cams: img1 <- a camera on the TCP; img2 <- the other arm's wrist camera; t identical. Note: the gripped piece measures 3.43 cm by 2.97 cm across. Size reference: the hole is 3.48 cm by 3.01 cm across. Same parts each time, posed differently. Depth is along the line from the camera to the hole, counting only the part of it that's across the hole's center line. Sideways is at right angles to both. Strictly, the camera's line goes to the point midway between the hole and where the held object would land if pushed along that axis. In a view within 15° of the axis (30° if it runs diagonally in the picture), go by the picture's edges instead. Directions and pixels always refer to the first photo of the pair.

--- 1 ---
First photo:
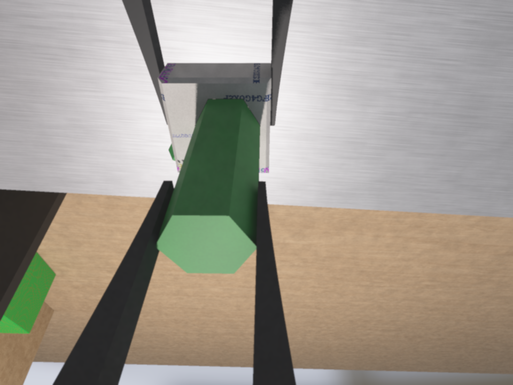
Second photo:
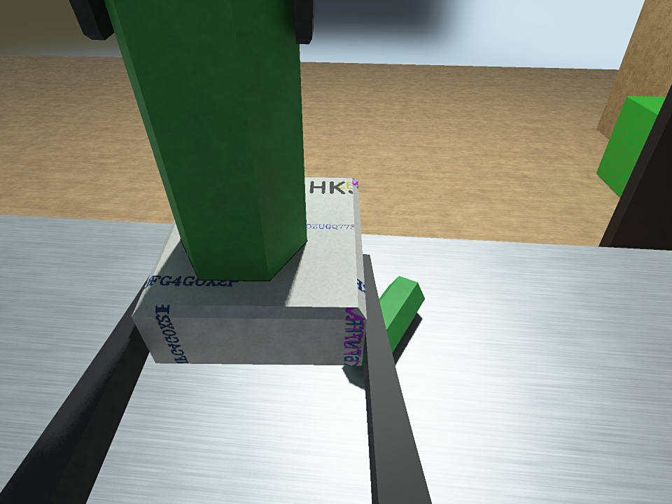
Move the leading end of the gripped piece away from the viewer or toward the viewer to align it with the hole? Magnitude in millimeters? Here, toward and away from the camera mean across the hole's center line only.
0.0 mm
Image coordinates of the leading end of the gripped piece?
(227, 126)
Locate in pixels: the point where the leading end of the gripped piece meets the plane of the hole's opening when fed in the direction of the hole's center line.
(227, 125)

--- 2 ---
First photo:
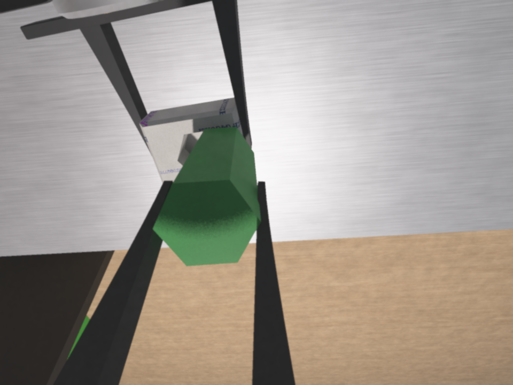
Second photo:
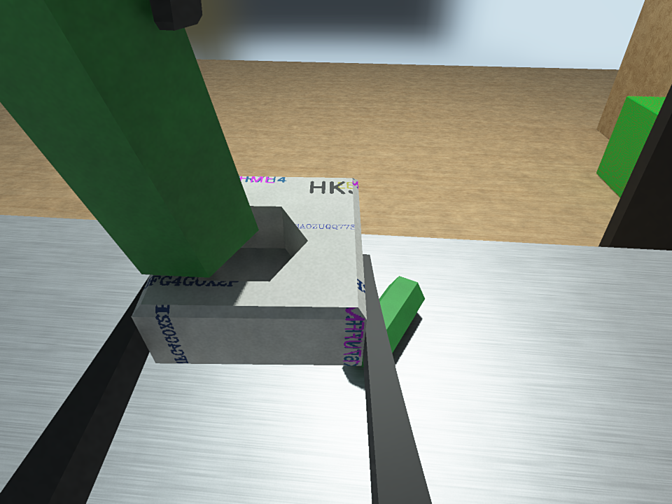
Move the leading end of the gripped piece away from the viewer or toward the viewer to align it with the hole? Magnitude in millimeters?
7.9 mm away
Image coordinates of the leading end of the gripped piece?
(223, 154)
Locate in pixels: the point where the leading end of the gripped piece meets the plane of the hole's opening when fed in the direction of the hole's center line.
(224, 150)

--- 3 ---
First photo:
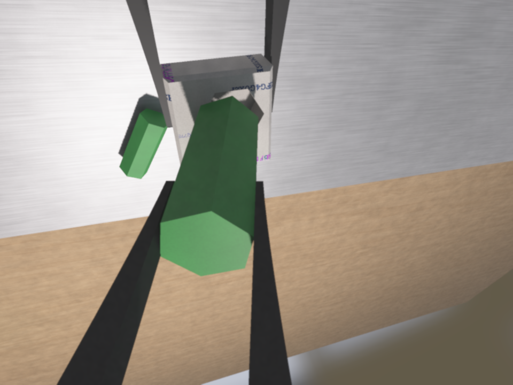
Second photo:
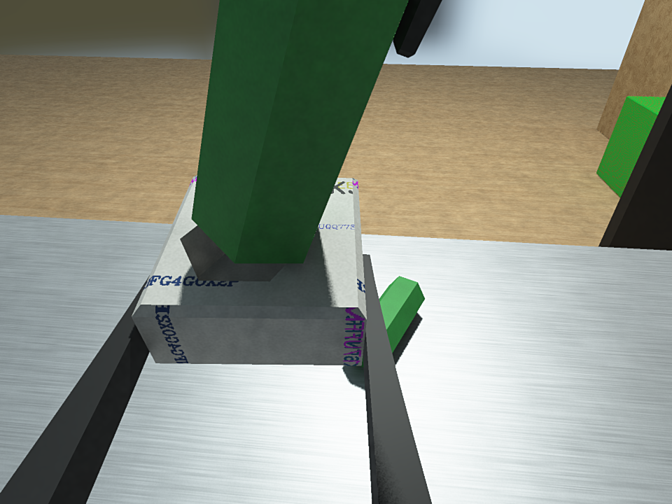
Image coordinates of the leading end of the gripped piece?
(227, 126)
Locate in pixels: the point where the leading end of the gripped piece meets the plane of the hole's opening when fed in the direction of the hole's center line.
(225, 121)

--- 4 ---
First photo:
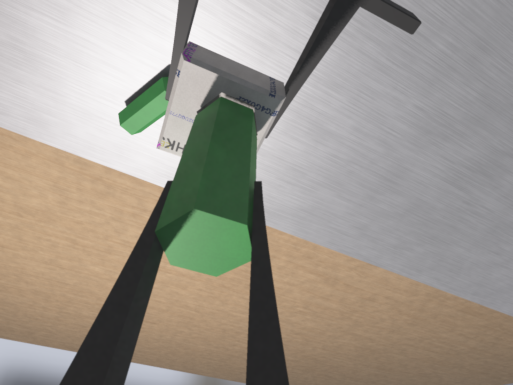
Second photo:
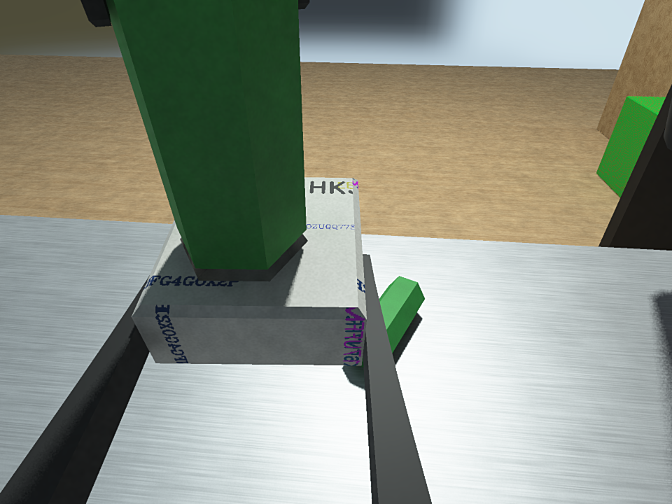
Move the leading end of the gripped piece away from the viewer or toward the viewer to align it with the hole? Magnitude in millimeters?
0.1 mm toward
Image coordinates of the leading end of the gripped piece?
(227, 127)
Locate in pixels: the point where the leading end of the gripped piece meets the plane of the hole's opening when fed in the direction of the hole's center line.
(227, 123)
